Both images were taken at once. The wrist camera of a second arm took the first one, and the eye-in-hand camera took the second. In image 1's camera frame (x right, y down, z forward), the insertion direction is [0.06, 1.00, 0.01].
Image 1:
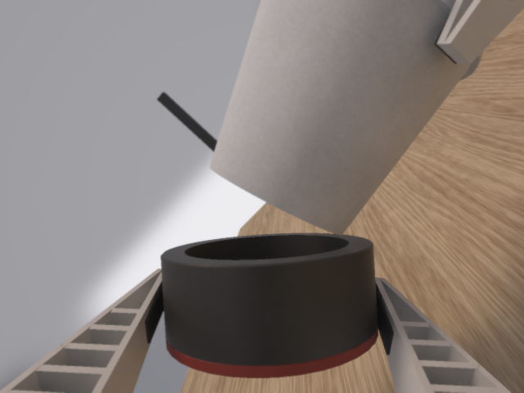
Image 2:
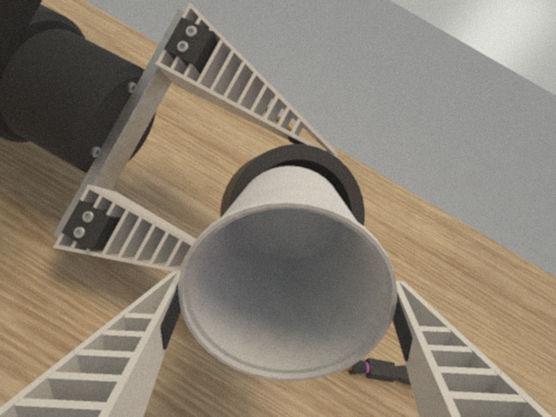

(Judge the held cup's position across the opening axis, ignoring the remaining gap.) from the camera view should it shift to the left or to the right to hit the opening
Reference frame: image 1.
to the left
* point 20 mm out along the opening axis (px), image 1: (262, 177)
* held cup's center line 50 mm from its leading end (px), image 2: (286, 295)
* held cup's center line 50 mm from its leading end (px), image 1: (362, 31)
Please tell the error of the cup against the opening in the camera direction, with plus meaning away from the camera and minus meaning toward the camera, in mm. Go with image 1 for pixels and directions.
-8 mm
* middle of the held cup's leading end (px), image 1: (276, 199)
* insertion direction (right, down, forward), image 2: [-0.27, -0.01, 0.96]
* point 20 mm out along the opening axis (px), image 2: (317, 217)
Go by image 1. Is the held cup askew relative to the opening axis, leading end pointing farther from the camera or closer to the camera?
farther
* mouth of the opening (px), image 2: (300, 215)
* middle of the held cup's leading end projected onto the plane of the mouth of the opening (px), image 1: (278, 248)
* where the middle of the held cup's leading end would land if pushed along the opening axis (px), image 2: (280, 214)
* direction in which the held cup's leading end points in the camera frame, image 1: [-0.45, 0.89, 0.08]
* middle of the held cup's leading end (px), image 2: (289, 215)
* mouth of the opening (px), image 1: (266, 245)
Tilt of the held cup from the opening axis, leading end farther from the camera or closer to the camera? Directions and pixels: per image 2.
farther
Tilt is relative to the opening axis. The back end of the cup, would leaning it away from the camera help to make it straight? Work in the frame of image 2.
Yes
